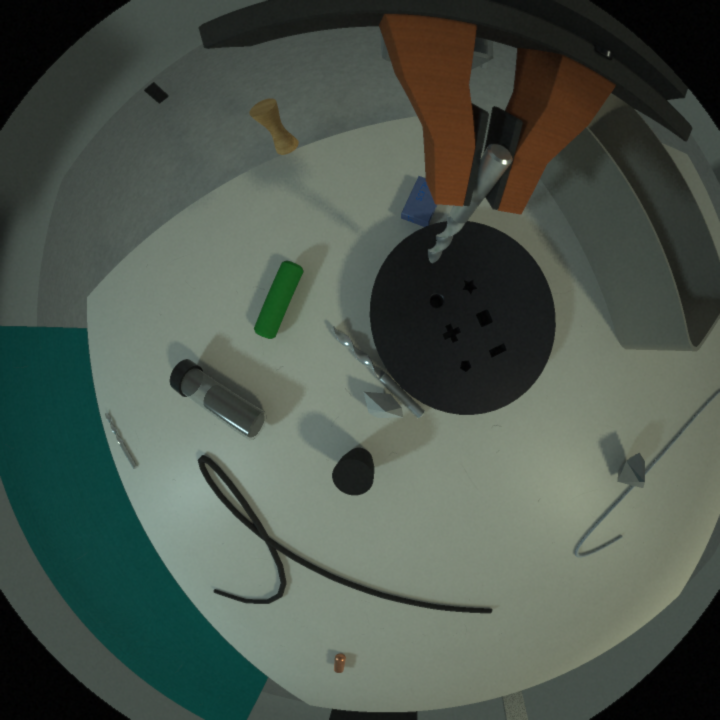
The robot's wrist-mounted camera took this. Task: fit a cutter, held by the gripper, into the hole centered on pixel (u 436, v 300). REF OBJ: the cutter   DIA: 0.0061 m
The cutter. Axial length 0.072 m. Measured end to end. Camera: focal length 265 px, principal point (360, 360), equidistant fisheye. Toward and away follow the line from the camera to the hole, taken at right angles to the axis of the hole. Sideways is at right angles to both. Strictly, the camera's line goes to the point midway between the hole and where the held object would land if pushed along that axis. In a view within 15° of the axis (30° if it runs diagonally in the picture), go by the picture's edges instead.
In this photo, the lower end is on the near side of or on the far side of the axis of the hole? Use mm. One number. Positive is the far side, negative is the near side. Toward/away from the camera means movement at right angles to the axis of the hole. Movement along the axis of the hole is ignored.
13.2
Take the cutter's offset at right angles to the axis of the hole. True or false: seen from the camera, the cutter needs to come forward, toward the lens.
True
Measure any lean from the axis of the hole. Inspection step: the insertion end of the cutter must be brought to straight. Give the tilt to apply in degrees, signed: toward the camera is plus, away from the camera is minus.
-4°
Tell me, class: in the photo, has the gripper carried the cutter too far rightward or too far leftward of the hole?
It has carried it too far leftward.
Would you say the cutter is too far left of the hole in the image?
Yes
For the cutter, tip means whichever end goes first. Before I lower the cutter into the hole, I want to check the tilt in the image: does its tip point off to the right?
No
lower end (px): (431, 257)
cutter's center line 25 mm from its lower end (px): (446, 234)
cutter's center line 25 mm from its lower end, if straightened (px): (439, 234)
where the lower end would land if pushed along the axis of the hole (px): (427, 268)
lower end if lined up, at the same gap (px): (442, 293)
